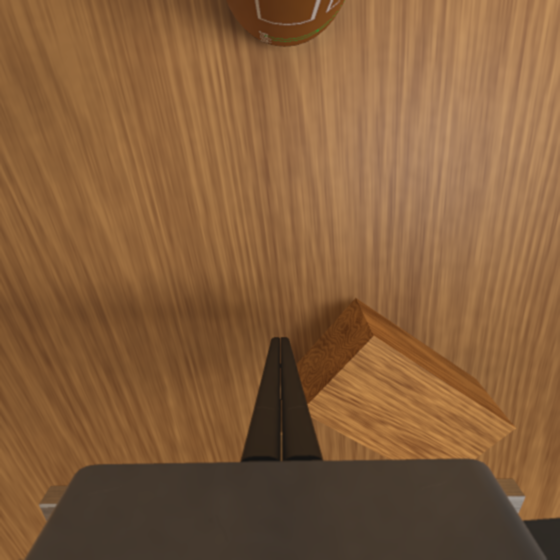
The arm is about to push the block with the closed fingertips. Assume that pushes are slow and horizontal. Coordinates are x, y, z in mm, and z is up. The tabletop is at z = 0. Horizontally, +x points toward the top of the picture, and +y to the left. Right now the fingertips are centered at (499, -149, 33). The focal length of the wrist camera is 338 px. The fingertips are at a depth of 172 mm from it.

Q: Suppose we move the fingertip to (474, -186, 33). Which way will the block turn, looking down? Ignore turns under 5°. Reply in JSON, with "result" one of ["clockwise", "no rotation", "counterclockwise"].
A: {"result": "no rotation"}

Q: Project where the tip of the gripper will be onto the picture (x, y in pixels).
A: (350, 379)

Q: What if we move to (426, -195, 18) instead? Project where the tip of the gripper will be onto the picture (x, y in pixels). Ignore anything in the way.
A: (353, 423)

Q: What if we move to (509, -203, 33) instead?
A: (390, 322)

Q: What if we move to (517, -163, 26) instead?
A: (308, 301)

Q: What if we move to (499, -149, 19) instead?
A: (279, 324)
